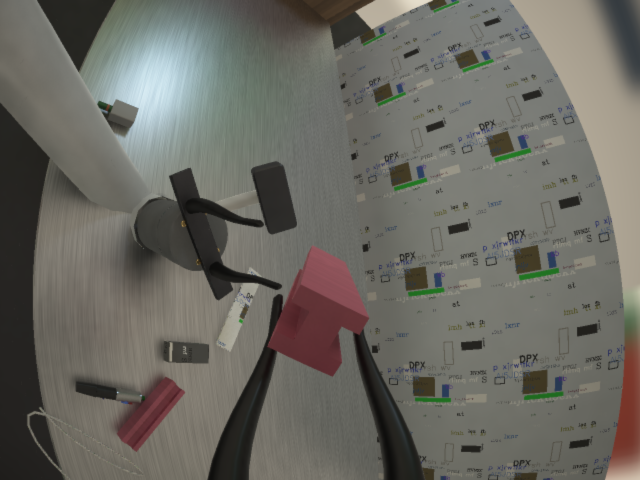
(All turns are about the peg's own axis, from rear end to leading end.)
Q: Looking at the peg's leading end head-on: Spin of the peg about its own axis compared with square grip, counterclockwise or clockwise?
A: counterclockwise

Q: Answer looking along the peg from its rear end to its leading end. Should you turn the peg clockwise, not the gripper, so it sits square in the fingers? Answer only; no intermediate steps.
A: no

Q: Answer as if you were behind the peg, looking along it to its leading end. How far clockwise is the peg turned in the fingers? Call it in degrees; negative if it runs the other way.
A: +27.5

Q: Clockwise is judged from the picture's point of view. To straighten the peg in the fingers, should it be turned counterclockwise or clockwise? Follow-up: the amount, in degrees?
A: counterclockwise, 27.5°
